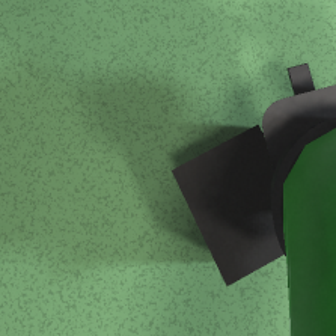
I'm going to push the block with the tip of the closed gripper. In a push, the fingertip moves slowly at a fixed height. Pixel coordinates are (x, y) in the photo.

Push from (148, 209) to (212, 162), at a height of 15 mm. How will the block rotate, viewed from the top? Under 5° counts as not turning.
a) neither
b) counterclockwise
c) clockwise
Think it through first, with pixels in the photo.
In the photo, it goes mostly right.
The center of mass is at (244, 197).
The push's line passes above the center of mass.
Pushing right, above the center of mass, turns it clockwise.
Answer: c
